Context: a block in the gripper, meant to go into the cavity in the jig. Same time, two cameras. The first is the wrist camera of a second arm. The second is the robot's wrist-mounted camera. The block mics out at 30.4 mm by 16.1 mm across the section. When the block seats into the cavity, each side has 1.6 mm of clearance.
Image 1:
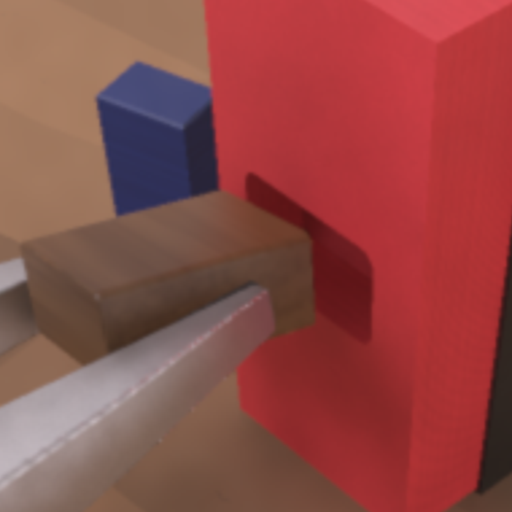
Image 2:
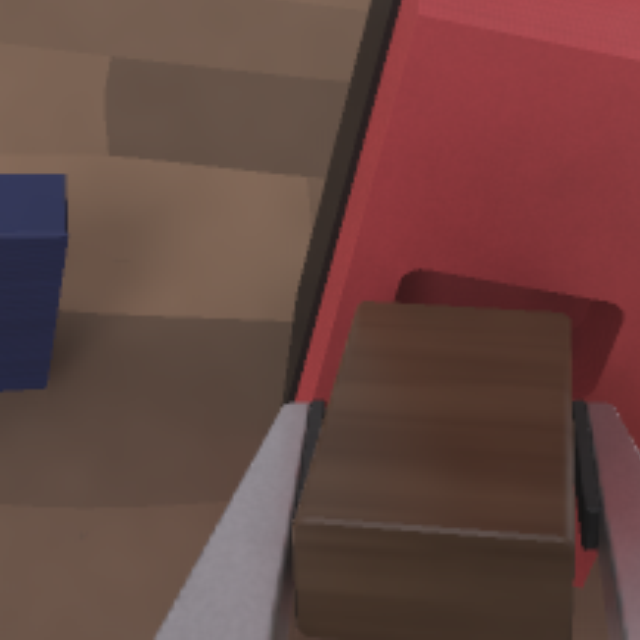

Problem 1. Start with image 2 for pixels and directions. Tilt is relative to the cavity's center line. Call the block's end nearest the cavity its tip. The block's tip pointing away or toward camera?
away

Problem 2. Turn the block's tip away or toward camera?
toward

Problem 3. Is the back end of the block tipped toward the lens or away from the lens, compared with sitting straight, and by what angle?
Toward the lens, 10°

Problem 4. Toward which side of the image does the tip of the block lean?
Right

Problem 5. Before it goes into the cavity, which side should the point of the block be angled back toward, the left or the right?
It should be angled back toward the left.

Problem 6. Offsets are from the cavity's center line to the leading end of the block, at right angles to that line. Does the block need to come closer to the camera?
No.

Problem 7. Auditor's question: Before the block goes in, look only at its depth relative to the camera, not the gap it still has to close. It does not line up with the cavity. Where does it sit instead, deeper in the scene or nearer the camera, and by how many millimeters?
Nearer the camera, 1 mm

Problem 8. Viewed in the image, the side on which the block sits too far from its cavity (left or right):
Left

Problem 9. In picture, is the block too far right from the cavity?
No

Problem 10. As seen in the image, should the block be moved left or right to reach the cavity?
Right

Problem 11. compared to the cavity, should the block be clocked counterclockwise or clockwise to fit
clockwise
